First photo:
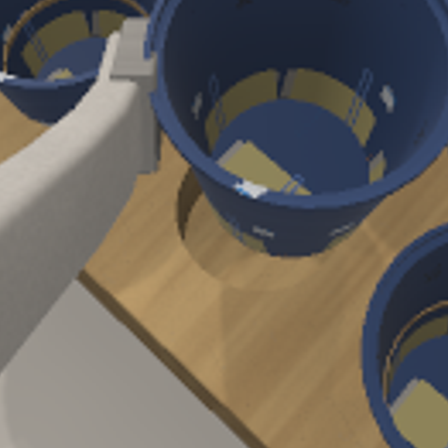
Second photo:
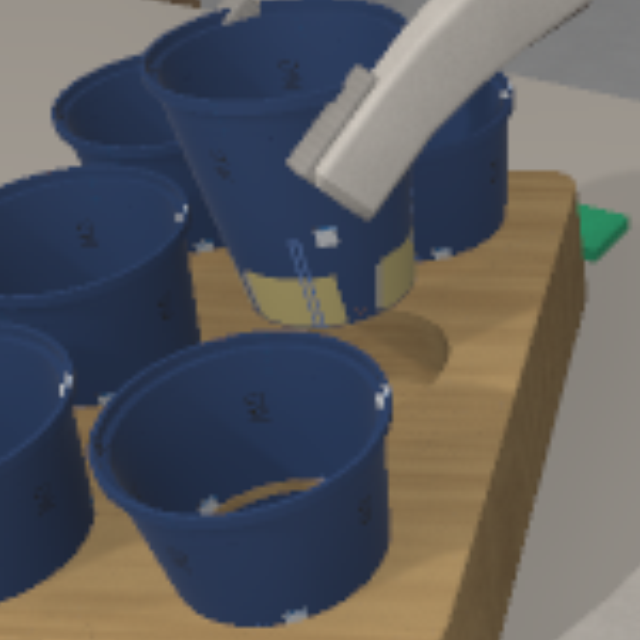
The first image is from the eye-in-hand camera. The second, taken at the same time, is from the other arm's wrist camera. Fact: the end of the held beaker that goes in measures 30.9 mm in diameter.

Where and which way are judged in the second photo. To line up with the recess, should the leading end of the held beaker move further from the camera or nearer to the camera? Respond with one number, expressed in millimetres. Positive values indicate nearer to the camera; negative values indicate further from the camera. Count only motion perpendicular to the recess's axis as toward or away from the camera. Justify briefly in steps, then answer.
The second photo: leading end at (333, 283), recess at (364, 358)
The first photo: leading end at (288, 173), recess at (260, 206)
Let g be the gap along the axis, d the offset away from the second photo's camera, and s the offset to the right in the second photo
s ≈ -2.4 mm
In the second photo it looks 15.1 mm out along the axis: 0.81 g + 0.59 d = 15.1
In the first photo it looks 5.5 mm across the axis (right is positive): 0.93 d - 0.38 s = 5.5
Solving: g = 15.0 mm, d = 4.9 mm
Final answer: 4.9
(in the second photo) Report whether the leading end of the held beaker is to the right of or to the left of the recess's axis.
Left
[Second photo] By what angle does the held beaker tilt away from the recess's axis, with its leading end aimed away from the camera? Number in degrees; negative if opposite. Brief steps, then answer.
If it were straight, the held beaker would be seen about 57° from end-on
It's seen about 60° from end-on
Its top leans 60 - 57 = 3° further from the camera, so its leading end points nearer to the camera
Final answer: -3
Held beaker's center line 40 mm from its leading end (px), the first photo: (303, 74)
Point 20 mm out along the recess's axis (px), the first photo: (258, 167)
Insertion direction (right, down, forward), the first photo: [0.04, 0.51, 0.86]
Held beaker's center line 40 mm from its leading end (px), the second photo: (287, 86)
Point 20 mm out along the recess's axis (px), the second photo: (344, 273)
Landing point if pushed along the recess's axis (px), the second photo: (348, 347)
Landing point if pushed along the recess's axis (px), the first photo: (288, 203)
